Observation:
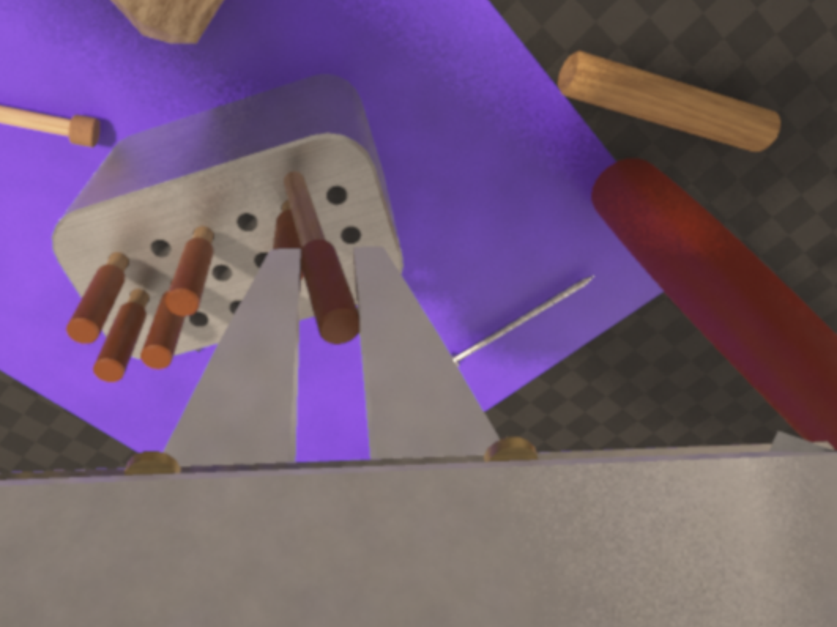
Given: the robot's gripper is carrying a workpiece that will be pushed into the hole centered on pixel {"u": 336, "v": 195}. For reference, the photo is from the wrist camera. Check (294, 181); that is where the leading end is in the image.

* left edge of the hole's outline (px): (326, 195)
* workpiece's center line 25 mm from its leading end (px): (309, 229)
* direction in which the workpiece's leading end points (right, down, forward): [-0.20, -0.51, 0.84]
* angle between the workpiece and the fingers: 9 deg
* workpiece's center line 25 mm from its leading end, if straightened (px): (290, 228)
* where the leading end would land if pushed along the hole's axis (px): (294, 170)
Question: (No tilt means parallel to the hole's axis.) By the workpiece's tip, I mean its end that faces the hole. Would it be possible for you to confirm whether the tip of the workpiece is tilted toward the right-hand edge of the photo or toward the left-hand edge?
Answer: It is tilted toward the left-hand edge.
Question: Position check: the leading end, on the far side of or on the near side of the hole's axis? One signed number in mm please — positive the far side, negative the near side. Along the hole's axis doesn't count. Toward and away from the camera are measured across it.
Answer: -7
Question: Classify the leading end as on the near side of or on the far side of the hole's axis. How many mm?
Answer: 7 mm to the near side
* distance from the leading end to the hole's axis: 13 mm
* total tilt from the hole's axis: 9 deg
